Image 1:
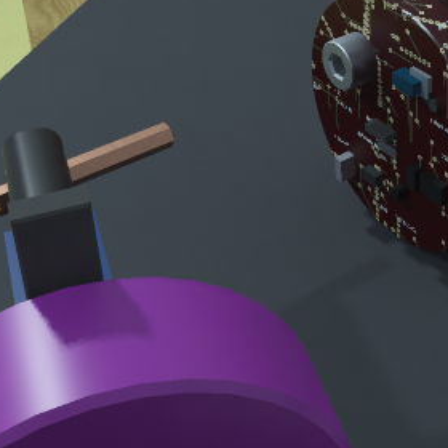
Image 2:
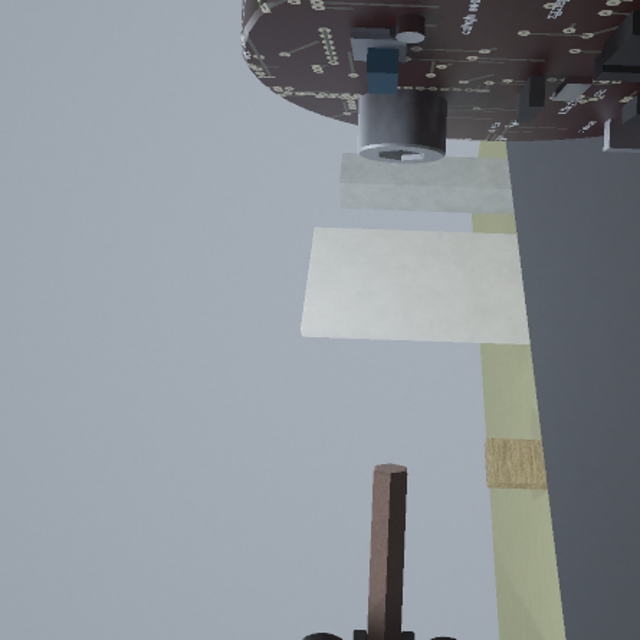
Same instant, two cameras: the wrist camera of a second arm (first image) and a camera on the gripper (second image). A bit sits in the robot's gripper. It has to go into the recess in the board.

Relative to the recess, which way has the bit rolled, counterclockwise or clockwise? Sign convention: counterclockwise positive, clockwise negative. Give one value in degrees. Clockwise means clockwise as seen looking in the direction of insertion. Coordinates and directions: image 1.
0
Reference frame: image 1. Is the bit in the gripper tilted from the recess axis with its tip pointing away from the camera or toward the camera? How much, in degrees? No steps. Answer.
0°
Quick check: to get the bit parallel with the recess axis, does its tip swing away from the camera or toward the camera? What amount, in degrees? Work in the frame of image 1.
0°
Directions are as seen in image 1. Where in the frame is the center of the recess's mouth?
(336, 66)
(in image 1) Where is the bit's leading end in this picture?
(169, 134)
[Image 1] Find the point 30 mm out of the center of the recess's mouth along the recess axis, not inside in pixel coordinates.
(248, 101)
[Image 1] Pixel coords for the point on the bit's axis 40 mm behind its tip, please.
(19, 193)
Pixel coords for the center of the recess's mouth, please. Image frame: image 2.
(401, 155)
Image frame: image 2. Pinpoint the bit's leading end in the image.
(390, 468)
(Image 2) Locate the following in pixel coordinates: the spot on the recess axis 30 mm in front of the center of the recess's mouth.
(395, 328)
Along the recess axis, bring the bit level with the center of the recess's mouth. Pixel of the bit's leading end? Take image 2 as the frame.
(401, 155)
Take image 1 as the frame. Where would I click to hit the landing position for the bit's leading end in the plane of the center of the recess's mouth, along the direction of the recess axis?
(337, 66)
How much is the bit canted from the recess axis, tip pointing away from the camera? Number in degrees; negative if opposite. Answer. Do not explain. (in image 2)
0
